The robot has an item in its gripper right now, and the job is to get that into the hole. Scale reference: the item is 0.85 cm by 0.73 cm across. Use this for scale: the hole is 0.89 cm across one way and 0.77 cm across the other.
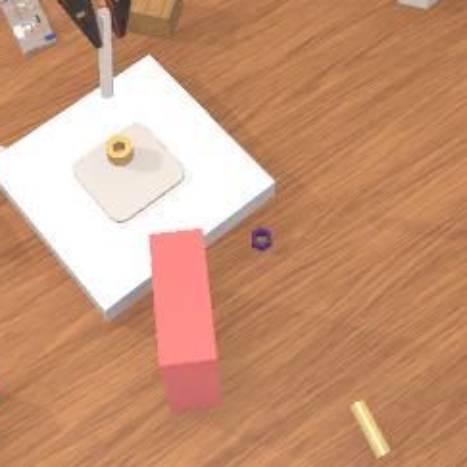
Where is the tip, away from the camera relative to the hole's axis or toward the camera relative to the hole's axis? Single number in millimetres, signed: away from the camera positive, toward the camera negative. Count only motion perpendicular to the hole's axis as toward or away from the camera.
2.9
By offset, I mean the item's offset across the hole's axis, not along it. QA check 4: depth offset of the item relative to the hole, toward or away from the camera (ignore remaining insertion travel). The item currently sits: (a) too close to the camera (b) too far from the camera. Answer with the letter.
b
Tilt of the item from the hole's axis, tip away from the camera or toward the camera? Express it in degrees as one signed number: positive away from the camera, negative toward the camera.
-4
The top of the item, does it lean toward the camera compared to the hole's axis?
No
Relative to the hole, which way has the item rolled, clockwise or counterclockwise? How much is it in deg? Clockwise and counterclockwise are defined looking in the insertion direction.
Unclear from this view: somewhere between 21° clockwise and 20° counterclockwise. I'd look again from closer, or from another side.
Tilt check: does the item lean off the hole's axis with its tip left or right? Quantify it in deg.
Left, 6°
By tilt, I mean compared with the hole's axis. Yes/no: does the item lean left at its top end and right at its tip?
no
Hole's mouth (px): (118, 146)
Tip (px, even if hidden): (107, 94)
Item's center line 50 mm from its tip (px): (104, 39)
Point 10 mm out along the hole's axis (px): (117, 138)
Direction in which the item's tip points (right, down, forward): [-0.08, 0.62, 0.78]
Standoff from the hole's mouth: 57.5 mm
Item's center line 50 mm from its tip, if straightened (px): (96, 45)
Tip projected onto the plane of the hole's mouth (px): (117, 142)
